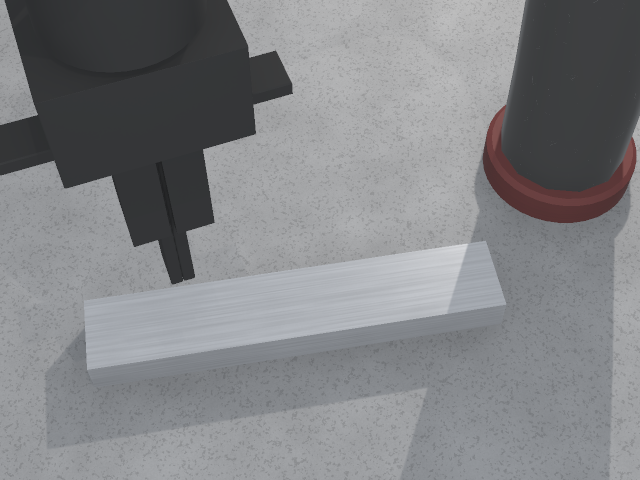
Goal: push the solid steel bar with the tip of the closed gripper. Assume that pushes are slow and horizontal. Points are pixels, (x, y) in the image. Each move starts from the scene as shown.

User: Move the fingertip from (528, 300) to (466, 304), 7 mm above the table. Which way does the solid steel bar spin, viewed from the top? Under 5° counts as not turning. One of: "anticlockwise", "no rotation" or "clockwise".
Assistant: no rotation

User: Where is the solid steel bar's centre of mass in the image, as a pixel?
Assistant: (295, 312)

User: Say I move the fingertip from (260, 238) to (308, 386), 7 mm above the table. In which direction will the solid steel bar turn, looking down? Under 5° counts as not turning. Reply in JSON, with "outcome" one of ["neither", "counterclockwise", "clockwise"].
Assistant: {"outcome": "counterclockwise"}

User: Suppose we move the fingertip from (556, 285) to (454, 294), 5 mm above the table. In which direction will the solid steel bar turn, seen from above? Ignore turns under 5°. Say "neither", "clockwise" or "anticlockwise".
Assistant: neither

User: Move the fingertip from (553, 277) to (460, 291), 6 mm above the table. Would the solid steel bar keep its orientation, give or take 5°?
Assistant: Yes
